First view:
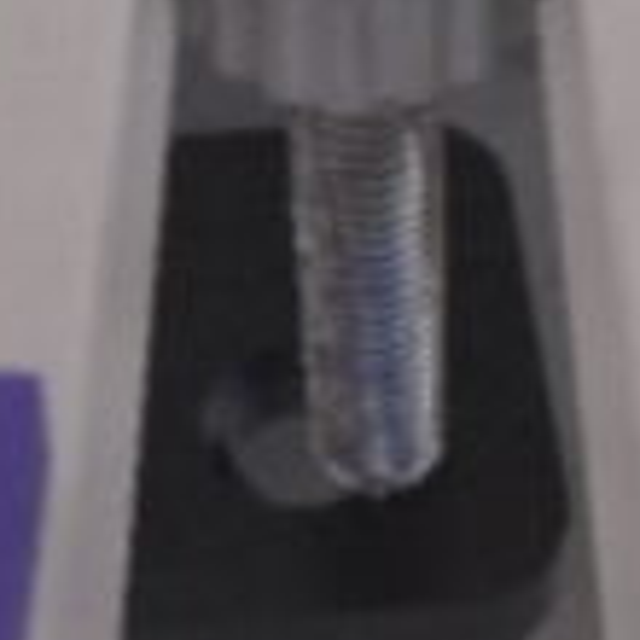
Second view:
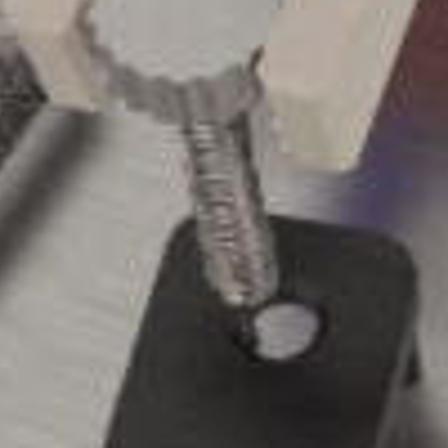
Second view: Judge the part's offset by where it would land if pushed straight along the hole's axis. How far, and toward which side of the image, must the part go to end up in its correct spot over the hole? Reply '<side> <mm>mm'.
right 2.8mm
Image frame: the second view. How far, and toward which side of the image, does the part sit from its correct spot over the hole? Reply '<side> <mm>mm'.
left 2.8mm
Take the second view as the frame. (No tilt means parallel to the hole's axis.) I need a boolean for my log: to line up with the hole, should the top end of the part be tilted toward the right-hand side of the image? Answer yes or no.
no
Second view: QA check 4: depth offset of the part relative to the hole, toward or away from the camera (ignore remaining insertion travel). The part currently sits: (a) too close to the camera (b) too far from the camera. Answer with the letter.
b
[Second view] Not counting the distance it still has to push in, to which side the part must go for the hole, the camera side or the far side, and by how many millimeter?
To the camera side, 6.3 mm.
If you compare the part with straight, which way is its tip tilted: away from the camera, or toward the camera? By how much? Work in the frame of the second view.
Toward the camera, 3.9 degrees
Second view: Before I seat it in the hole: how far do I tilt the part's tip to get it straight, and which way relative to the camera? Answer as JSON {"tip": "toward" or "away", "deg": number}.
{"tip": "away", "deg": 3.9}
